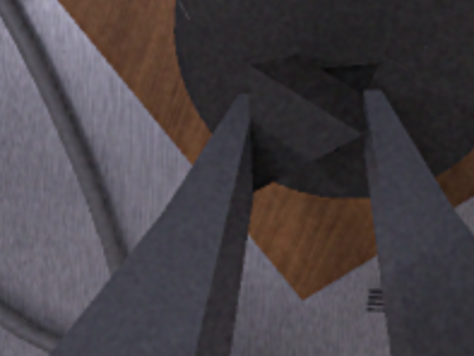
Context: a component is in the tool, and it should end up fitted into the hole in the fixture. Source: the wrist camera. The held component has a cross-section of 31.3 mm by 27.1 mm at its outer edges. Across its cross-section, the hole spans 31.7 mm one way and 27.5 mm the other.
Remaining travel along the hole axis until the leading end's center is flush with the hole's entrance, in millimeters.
4 mm
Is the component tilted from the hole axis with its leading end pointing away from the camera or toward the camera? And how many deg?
away, 8.5°
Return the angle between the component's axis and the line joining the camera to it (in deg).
13.8°
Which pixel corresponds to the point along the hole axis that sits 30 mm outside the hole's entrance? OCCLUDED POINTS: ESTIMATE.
(324, 130)
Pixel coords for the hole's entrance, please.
(330, 96)
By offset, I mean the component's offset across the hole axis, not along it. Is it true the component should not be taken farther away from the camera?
Yes
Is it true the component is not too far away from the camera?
No
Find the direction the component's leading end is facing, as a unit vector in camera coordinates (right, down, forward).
[0.21, -0.10, 0.97]
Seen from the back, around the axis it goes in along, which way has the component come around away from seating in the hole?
Clockwise
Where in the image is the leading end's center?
(325, 106)
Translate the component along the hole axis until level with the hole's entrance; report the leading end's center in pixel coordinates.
(326, 102)
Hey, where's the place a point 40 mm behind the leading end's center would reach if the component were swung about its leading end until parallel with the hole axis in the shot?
(315, 156)
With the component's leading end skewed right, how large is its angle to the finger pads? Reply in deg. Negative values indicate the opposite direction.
11.9
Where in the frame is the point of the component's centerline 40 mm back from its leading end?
(292, 127)
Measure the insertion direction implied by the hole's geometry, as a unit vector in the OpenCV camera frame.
[0.07, -0.28, 0.96]
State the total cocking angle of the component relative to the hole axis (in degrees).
13.1°
